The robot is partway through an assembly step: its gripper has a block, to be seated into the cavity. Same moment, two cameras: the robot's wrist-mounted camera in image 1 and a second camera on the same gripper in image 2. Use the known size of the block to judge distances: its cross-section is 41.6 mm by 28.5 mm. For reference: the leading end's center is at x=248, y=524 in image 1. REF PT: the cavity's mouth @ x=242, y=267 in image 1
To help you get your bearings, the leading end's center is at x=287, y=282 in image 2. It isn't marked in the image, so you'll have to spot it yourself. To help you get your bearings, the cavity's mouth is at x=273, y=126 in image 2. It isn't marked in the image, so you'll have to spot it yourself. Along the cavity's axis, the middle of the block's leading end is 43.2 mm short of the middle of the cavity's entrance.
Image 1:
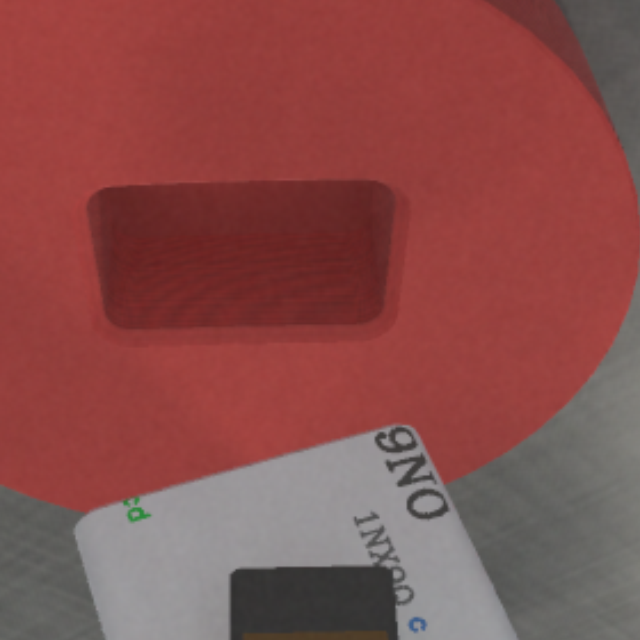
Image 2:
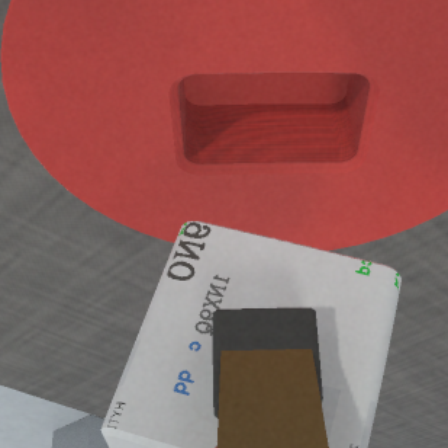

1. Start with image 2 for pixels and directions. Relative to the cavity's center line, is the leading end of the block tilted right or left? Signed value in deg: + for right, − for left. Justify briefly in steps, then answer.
Leading end at x=287, y=282
10 mm back along its center line: x=274, y=325
If it were straight, that would be at x=290, y=327
The difference has a component of 15.7 px left
At about 5.31 px/mm, that's 15.7 / 5.31 = 3.0 mm
Its back end leans asin(3.0 / 10) = 17° that way, so its leading end points right
So: 17
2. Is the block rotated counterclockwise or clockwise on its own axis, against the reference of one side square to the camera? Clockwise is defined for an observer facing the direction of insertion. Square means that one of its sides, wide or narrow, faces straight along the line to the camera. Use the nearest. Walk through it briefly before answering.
Across its leading end, its midline runs from x=190, y=259 to x=386, y=306
Square to the camera, that would run from x=190, y=254 to x=383, y=311
So it's rolled about 5° counterclockwise
So: counterclockwise
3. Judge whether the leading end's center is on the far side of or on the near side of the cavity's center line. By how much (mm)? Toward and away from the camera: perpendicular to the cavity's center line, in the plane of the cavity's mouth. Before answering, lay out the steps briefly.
Image 2: leading end at x=287, y=282, cavity at x=273, y=126
Image 1: leading end at x=248, y=524, cavity at x=242, y=267
Let g be the gap along the axis, d the offset away from image 2's camera, and s the offset to the right in image 2
s ≈ 0.2 mm
In image 2 it looks 30.1 mm out along the axis: 0.72 g + 0.7 d = 30.1
In image 1 it looks 31.3 mm out along the axis: 0.71 g - 0.71 d + 0.07 s = 31.3
Solving: g = 42.9 mm, d = -1.1 mm
So: near side, 1.1 mm
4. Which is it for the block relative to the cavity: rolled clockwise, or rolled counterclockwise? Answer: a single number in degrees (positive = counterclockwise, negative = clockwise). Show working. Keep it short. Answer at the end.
Across its leading end, its midline runs from x=190, y=259 to x=386, y=306
Matched to the cavity, that would run from x=190, y=259 to x=386, y=306
So it's rolled about 0°
So: 0
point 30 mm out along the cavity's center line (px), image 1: x=247, y=432
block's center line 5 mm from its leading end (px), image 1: x=261, y=558
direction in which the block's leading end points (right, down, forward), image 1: [-0.30, -0.84, 0.46]
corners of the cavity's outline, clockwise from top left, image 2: x=176, y=81, x=373, y=79, x=356, y=168, x=185, y=170
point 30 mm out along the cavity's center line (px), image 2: x=282, y=231
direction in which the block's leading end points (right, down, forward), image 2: [0.30, -0.84, 0.46]
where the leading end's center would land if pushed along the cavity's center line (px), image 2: x=274, y=122
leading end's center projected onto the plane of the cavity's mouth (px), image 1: x=242, y=273
